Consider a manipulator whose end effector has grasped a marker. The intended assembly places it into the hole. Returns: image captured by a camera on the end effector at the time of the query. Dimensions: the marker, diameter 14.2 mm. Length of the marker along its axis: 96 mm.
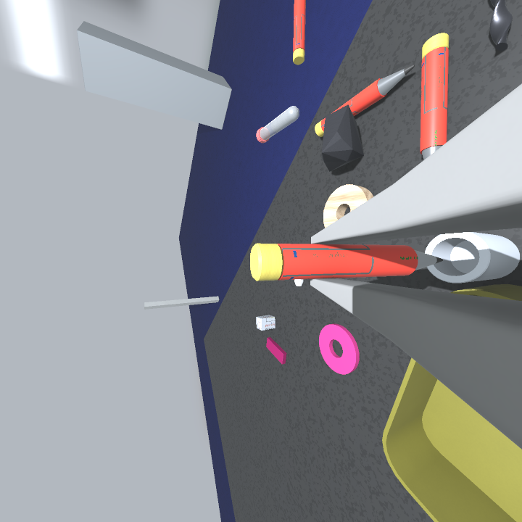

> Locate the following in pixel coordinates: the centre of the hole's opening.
x=453, y=256
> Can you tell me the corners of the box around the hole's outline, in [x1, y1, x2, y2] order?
[431, 237, 479, 276]
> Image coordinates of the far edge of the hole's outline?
x=431, y=257
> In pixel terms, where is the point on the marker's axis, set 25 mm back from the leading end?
x=401, y=260
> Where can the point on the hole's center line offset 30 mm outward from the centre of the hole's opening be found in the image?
x=422, y=256
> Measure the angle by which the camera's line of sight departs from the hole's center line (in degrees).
20°
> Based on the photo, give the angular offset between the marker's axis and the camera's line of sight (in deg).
35°
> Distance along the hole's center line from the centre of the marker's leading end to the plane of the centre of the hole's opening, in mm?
10 mm
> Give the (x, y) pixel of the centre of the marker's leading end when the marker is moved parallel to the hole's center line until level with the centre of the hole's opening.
x=450, y=259
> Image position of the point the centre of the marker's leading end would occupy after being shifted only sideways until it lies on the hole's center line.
x=444, y=256
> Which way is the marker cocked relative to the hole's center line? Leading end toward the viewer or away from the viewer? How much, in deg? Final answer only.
Toward, 12°
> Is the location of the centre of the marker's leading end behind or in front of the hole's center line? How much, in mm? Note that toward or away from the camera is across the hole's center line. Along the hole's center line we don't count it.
Behind, 1 mm
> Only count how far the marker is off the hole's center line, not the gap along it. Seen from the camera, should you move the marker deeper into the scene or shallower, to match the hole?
Shallower
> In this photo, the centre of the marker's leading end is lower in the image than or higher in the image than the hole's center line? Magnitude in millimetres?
Lower, 2 mm
